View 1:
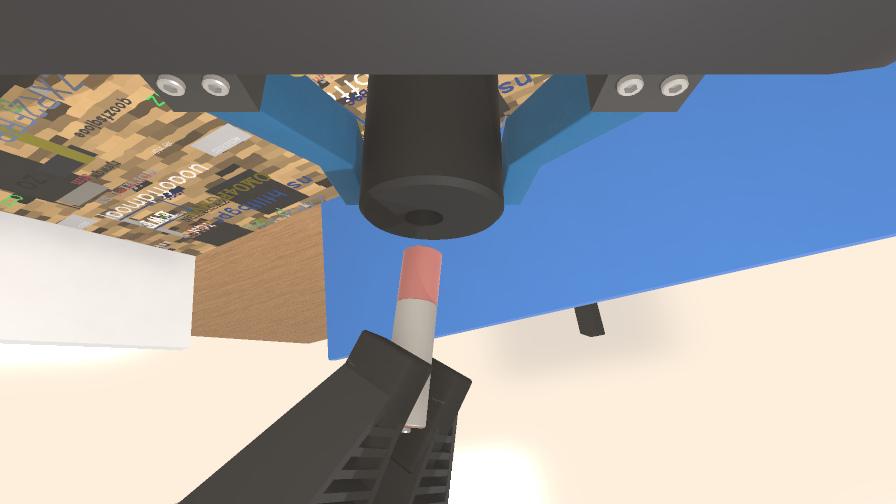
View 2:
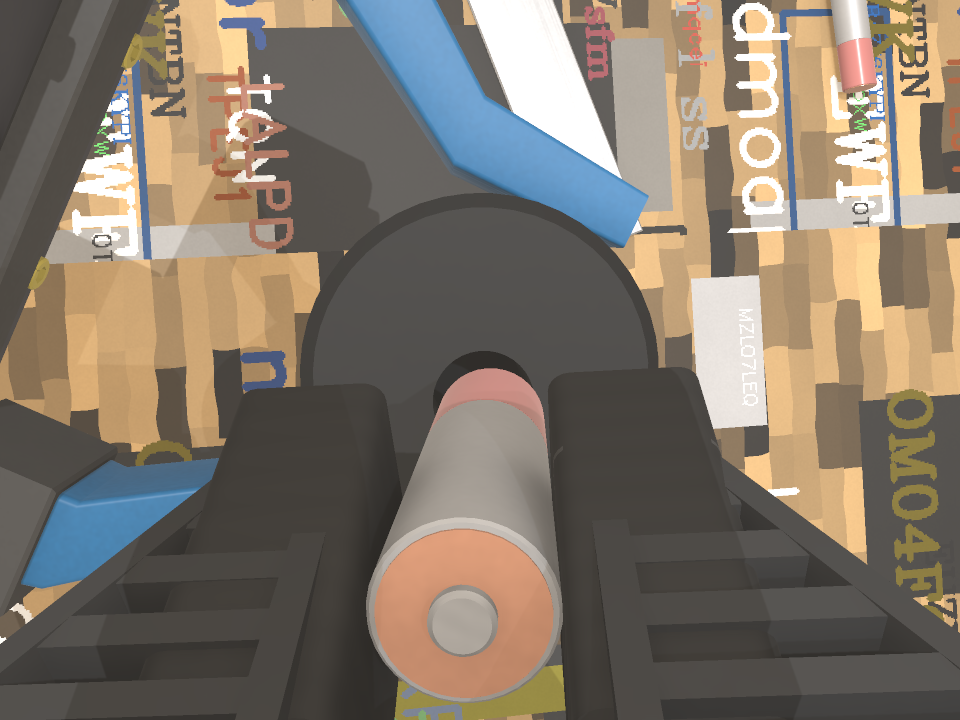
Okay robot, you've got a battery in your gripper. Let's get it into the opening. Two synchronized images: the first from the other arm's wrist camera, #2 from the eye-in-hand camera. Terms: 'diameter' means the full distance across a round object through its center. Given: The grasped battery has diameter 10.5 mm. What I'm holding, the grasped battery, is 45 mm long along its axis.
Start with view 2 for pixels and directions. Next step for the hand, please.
Swing the battery's rear end 6 deg right and 2 deg up in the image, pivoting on its leading end. Then slide it straight in.
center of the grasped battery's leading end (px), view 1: x=423, y=253
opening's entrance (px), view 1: x=423, y=218
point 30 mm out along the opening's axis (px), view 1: x=421, y=324
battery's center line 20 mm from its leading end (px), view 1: x=414, y=324
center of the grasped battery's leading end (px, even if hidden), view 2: x=491, y=419
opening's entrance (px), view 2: x=483, y=401
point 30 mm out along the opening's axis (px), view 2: x=511, y=469
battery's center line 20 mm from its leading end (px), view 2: x=482, y=479
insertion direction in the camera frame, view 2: [-0.07, -0.13, 0.99]
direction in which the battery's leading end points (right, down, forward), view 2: [0.04, -0.17, 0.98]
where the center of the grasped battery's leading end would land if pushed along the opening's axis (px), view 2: x=483, y=400
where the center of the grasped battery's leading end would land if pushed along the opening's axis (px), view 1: x=423, y=217
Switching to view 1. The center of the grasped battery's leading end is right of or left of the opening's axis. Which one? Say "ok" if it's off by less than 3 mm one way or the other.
ok
